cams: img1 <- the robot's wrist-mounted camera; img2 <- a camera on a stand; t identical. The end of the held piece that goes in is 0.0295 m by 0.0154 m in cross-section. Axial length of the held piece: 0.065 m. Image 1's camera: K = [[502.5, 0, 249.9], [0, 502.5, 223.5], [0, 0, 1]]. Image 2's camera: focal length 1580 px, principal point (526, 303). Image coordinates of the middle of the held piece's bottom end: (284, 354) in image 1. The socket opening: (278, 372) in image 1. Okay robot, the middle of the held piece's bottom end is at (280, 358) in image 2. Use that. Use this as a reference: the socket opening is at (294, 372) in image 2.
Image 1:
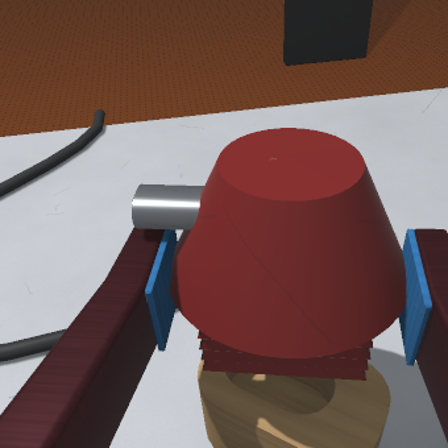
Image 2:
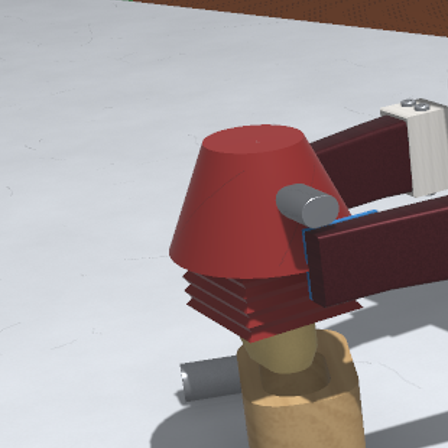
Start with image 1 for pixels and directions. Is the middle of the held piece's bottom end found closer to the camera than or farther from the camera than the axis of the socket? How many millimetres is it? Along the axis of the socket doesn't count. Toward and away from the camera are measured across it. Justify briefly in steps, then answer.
Image 1: lower end at (284, 354), socket at (278, 372)
Image 2: lower end at (280, 358), socket at (294, 372)
Let g be the gap along the axis, d the offset away from image 1's camera, and s the offset to the right in image 1
s ≈ 1.6 mm
In image 1 it looks 5.1 mm out along the axis: 0.55 g + 0.83 d - 0.01 s = 5.1
In image 2 it looks 4.3 mm out along the axis: 0.92 g - 0.19 d + 0.35 s = 4.3
Solving: g = 4.7 mm, d = 3.1 mm
=> farther, 3.1 mm

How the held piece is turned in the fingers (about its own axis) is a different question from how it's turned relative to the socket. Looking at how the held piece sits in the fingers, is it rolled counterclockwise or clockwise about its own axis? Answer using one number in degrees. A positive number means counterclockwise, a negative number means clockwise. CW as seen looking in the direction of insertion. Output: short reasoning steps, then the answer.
Across its lower end, its midline runs from (244, 351) to (325, 356)
Square in the fingers, that would run from (244, 351) to (325, 356)
So it's rolled about 0°
=> 0

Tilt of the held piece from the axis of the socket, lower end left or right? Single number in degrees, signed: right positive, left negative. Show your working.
Lower end at (284, 354)
50 mm back along its center line: (288, 219)
If it were straight, that would be at (288, 219)
The difference has a component of 0.0 px left
At about 4.51 px/mm, that's 0.0 / 4.51 = 0.0 mm
Its upper end leans asin(0.0 / 50) = 0° that way
=> 0

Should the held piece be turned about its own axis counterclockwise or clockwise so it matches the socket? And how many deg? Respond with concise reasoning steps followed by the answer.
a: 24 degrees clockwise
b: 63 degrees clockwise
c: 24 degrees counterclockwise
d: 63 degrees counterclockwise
Across its lower end, its midline runs from (244, 351) to (325, 356)
Matched to the socket, that would run from (249, 338) to (321, 370)
So it's rolled about 24° counterclockwise
=> a
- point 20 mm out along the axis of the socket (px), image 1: (279, 328)
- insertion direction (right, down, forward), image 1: [0.03, 0.76, 0.64]
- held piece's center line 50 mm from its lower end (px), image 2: (259, 192)
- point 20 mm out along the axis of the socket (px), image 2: (286, 308)
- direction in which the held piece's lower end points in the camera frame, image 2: [0.06, 0.93, 0.37]
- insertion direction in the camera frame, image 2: [0.06, 0.93, 0.37]
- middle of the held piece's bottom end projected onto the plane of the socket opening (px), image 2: (282, 373)
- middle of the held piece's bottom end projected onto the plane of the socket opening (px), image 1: (284, 363)

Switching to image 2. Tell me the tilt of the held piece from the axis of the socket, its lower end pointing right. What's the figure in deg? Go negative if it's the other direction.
0

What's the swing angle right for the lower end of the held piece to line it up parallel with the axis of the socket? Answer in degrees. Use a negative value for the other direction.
0
